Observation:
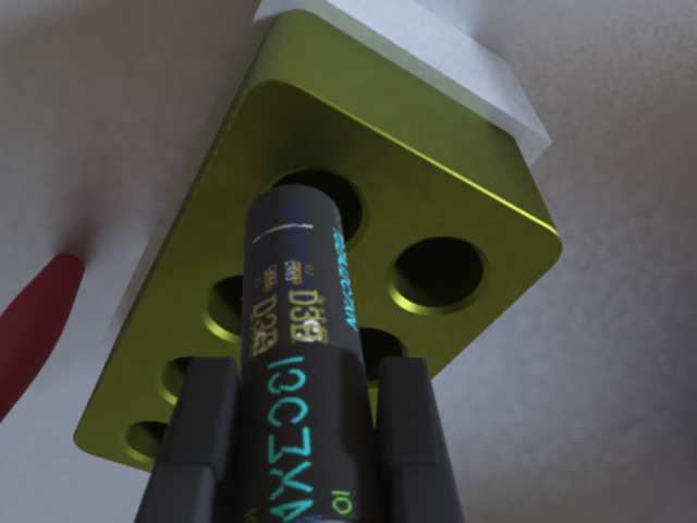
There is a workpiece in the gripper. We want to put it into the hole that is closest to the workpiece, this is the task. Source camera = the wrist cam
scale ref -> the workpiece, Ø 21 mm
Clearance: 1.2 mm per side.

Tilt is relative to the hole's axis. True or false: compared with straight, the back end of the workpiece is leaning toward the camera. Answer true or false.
false
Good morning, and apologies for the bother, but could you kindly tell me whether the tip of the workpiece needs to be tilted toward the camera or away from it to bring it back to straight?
Away
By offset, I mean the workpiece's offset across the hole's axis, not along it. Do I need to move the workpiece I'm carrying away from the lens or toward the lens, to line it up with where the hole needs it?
I need to move it away from the lens.
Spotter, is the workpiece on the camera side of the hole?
Yes
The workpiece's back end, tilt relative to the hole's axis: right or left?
Right
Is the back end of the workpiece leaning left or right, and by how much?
Right, 7.6°
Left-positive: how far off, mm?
4 mm
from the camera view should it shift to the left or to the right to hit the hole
to the right
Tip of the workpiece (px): (292, 222)
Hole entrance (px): (312, 216)
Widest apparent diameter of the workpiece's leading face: 95 px
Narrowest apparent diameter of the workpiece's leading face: 74 px
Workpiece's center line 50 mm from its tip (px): (306, 420)
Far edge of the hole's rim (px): (307, 255)
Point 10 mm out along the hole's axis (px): (310, 242)
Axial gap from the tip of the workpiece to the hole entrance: 8 mm
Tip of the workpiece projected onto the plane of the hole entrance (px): (295, 203)
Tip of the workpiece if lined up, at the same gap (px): (310, 236)
